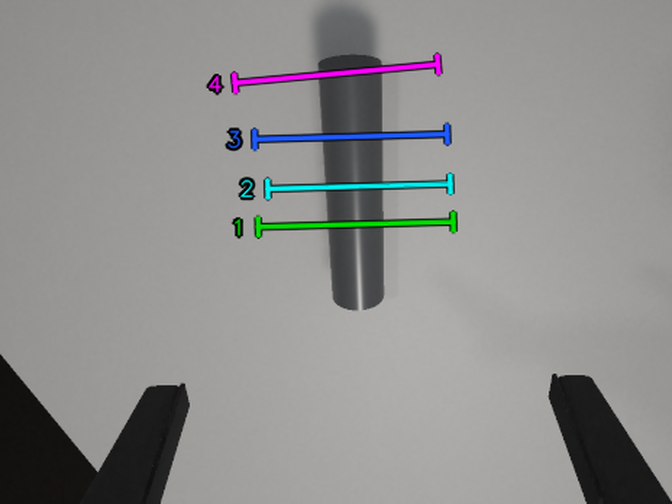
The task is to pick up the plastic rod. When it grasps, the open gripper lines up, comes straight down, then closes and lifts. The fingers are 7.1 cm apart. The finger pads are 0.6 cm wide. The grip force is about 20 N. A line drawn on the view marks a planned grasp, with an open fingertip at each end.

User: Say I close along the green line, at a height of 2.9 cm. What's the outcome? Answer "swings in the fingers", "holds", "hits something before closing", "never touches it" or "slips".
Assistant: never touches it
